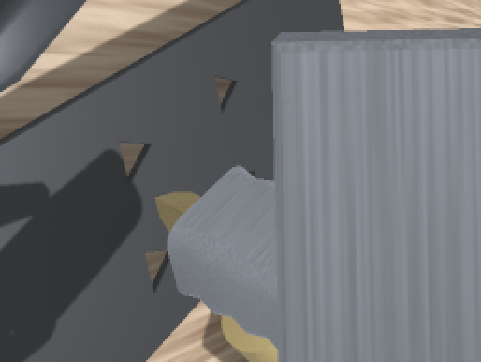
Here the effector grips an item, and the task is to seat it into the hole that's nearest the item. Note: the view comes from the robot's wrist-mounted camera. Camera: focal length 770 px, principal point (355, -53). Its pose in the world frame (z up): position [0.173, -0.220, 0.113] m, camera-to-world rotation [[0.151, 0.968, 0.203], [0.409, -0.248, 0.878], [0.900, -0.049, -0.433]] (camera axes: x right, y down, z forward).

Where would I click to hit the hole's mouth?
(134, 157)

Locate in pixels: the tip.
(162, 202)

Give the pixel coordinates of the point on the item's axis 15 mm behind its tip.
(213, 229)

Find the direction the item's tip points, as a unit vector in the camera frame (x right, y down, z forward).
[-0.84, -0.20, 0.51]

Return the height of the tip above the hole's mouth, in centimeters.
1.04

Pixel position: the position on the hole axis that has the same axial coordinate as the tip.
(170, 160)

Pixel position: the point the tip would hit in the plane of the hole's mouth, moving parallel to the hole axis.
(125, 197)

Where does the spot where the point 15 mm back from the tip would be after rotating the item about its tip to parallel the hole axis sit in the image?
(219, 208)

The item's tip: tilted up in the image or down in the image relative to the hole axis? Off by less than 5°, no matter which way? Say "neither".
up

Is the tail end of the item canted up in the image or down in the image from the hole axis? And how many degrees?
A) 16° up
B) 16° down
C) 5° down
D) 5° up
B

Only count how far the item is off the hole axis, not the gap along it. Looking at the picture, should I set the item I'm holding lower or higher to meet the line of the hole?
higher

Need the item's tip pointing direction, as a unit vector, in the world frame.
[-0.22, 0.16, -0.96]

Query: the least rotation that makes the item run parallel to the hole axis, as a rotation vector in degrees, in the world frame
[-9, -13, 0]

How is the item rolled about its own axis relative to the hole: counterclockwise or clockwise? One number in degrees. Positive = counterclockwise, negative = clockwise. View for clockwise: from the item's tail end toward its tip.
12

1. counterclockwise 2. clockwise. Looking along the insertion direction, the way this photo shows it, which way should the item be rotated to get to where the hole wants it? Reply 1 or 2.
2
